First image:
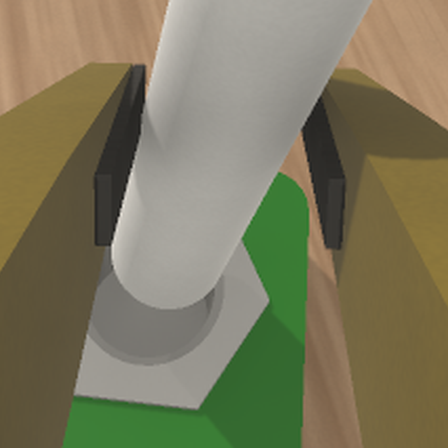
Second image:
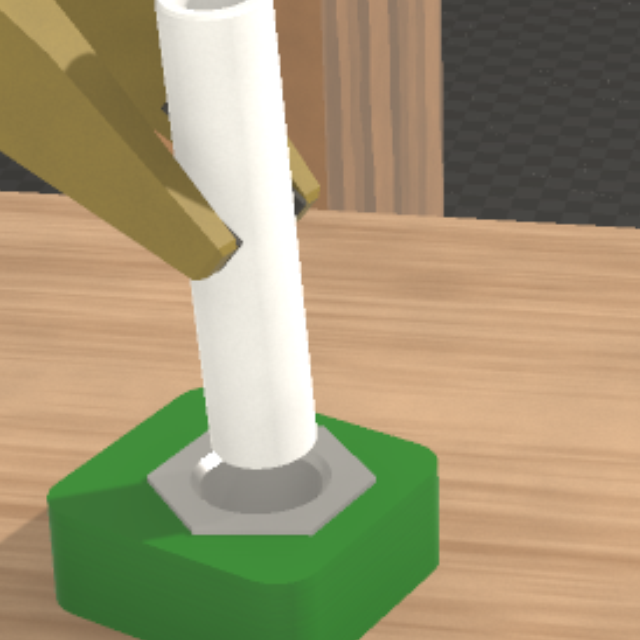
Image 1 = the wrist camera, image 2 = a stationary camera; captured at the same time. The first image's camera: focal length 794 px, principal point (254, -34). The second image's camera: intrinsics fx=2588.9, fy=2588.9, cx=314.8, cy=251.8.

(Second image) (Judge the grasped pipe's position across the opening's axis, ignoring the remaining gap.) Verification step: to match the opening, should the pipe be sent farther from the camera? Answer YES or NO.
YES
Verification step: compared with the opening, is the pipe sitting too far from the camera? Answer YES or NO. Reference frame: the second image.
NO
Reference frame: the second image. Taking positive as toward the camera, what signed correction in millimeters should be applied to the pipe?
-4.2 mm
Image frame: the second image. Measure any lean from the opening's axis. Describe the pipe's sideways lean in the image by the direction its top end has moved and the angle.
Left, 3°
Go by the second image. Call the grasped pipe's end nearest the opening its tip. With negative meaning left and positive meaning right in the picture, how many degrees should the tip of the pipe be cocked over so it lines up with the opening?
-3°
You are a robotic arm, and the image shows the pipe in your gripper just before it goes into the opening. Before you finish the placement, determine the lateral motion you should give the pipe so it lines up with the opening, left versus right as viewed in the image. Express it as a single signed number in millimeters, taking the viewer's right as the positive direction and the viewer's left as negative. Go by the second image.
-1.1 mm
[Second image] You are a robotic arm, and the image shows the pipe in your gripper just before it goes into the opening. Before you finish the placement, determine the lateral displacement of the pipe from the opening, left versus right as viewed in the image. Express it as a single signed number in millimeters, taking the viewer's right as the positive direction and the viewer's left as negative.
+1.1 mm
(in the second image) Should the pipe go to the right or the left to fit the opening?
It should go to the left.
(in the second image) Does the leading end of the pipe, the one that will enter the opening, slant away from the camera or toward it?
away
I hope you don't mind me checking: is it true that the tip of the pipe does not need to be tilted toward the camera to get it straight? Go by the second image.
No
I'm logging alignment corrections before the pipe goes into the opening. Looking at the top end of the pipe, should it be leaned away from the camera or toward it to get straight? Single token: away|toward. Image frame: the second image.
away
